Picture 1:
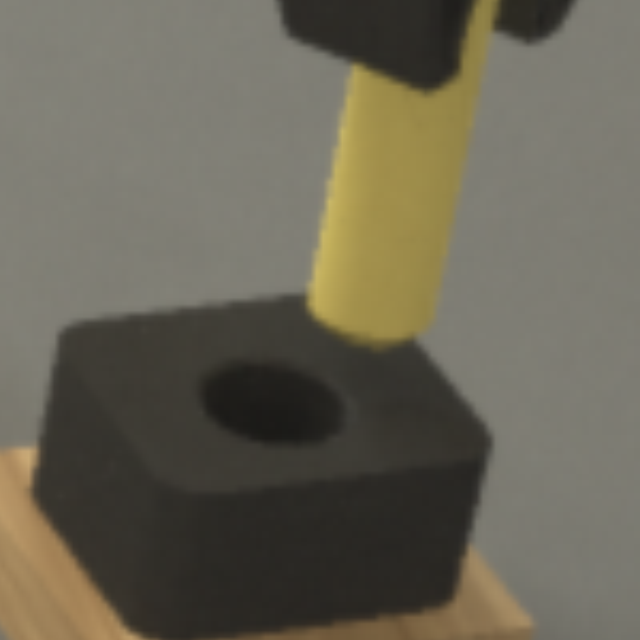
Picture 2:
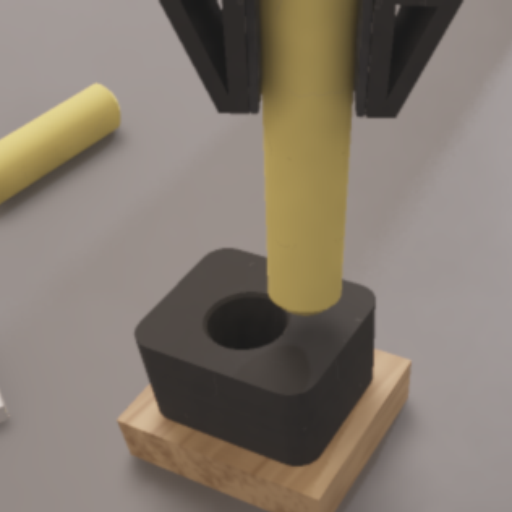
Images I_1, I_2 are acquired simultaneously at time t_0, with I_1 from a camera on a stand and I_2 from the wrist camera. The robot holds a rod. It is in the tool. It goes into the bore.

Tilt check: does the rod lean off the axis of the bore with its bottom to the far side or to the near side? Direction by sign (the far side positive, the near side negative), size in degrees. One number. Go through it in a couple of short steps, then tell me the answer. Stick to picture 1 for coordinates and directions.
Bottom at (367, 327)
20 mm back along its center line: (406, 127)
If it were straight, that would be at (409, 138)
The difference has a component of 11.2 px to the far side
At about 5.59 px/mm, that's 11.2 / 5.59 = 2.0 mm
Its top leans asin(2.0 / 20) = 6° that way, so its bottom points to the near side
So: -6
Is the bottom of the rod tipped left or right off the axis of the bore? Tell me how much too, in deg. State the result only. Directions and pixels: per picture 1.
Right, 1°
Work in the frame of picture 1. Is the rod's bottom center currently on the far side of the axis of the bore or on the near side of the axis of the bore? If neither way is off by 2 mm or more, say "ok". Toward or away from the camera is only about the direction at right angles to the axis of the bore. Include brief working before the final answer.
Picture 1: bottom at (367, 327), bore at (275, 401)
Picture 2: bottom at (304, 301), bore at (246, 319)
Let g be the gap along the axis, d the offset away from picture 1's camera, and s the offset to the right in picture 1
s ≈ 6.9 mm
In picture 1 it looks 8.1 mm out along the axis: 0.85 g + 0.52 d = 8.1
In picture 2 it looks 9.6 mm across the axis (right is positive): 0.94 d + 0.35 s = 9.6
Solving: g = 4.9 mm, d = 7.6 mm
So: Far side
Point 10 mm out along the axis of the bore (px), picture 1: (295, 307)
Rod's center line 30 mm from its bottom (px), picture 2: (307, 81)
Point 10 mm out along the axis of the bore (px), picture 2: (238, 265)
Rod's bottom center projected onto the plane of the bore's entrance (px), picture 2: (306, 325)
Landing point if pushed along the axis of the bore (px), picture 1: (357, 371)
